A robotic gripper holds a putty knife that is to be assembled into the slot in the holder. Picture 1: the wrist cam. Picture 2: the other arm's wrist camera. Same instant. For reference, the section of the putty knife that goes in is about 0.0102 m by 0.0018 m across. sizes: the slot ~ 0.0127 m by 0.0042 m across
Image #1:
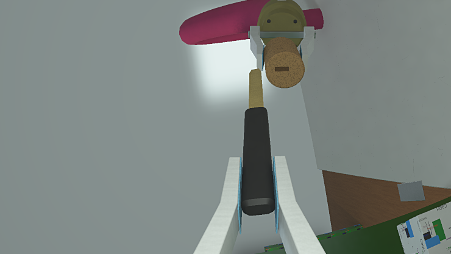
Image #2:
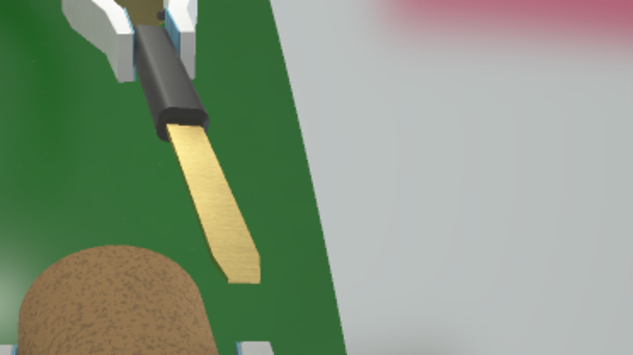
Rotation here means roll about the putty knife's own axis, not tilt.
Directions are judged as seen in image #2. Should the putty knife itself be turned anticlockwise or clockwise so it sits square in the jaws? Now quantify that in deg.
anticlockwise, 8°
